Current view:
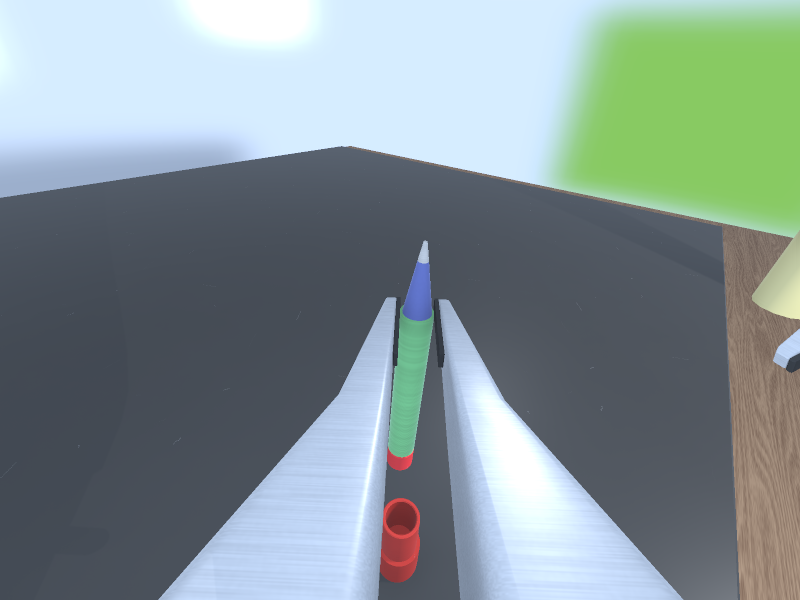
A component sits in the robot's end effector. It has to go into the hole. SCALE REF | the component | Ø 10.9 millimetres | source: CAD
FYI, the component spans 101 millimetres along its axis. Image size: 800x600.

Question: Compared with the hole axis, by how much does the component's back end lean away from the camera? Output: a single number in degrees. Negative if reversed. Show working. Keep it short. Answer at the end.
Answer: Leading end at (399, 459)
50 mm back along its center line: (409, 375)
If it were straight, that would be at (406, 376)
The difference has a component of 0.8 px away from the camera
At about 2.06 px/mm, that's 0.8 / 2.06 = 0.4 mm
Its back end leans asin(0.4 / 50) = 0° that way
=> 0
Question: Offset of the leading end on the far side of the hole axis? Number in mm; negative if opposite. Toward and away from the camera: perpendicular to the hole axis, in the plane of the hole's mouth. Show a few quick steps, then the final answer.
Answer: Leading end at (399, 459), hole at (401, 517)
Gap along the axis ≈ 51.6 mm
Pushed straight in, it lands at (394, 518)
Its miss has a component of 2.6 px towards the camera
Scale that way ≈ 2.08 px/mm
Offset = 2.6 / 2.08 = 1.2 mm
=> -1.2
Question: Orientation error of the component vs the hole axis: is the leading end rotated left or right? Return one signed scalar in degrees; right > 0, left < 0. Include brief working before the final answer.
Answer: Leading end at (399, 459)
50 mm back along its center line: (409, 375)
If it were straight, that would be at (406, 376)
The difference has a component of 3.4 px right
At about 2.83 px/mm, that's 3.4 / 2.83 = 1.2 mm
Its back end leans asin(1.2 / 50) = 1° that way, so its leading end points left
=> -1
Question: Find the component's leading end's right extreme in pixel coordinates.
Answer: (409, 460)
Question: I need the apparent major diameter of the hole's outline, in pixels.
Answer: 33 px
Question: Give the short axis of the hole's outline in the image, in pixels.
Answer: 31 px
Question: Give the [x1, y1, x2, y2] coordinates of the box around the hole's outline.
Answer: [385, 501, 416, 534]
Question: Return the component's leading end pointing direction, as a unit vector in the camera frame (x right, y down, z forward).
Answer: [-0.07, 0.84, 0.54]
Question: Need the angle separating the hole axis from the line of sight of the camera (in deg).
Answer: 25 degrees
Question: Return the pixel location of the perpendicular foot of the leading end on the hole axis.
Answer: (406, 457)
